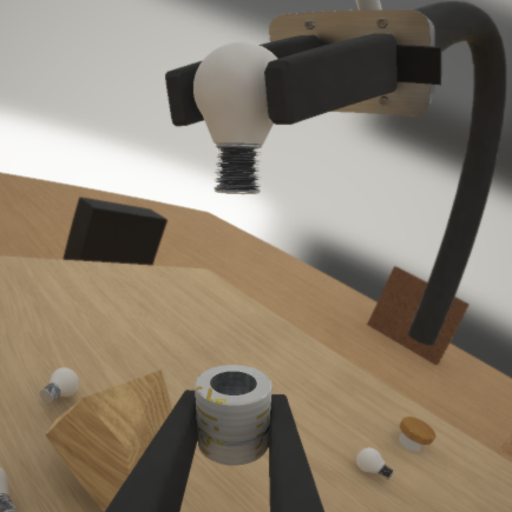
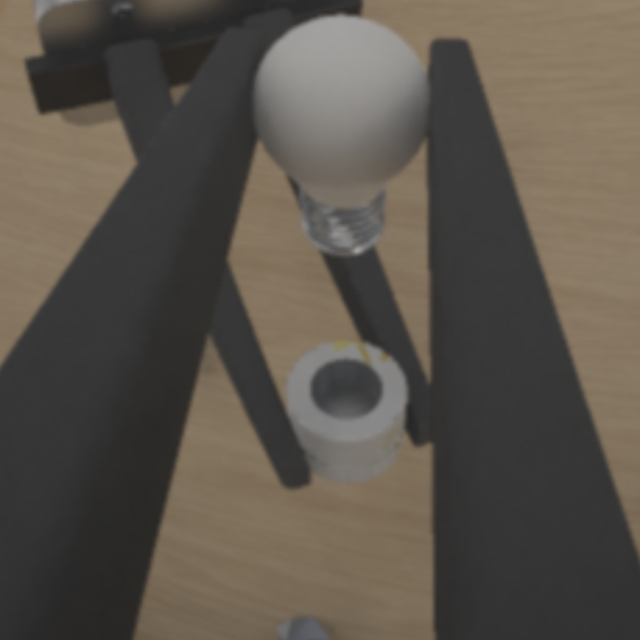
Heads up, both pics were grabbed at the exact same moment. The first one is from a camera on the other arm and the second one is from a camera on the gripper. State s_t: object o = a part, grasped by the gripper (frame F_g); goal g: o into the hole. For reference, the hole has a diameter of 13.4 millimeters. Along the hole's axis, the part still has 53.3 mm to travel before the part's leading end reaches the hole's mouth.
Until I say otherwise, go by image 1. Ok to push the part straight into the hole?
Yes. It's lined up and straight, so guide it straight in.

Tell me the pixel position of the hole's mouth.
(233, 382)

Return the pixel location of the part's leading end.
(236, 192)

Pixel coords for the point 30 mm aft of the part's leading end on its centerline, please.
(241, 71)

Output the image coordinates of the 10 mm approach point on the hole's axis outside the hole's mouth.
(233, 351)

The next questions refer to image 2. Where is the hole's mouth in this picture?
(346, 388)

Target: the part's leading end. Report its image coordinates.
(343, 224)

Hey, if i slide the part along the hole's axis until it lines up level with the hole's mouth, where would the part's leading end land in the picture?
(346, 388)

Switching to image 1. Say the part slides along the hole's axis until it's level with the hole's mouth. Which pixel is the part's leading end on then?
(233, 382)
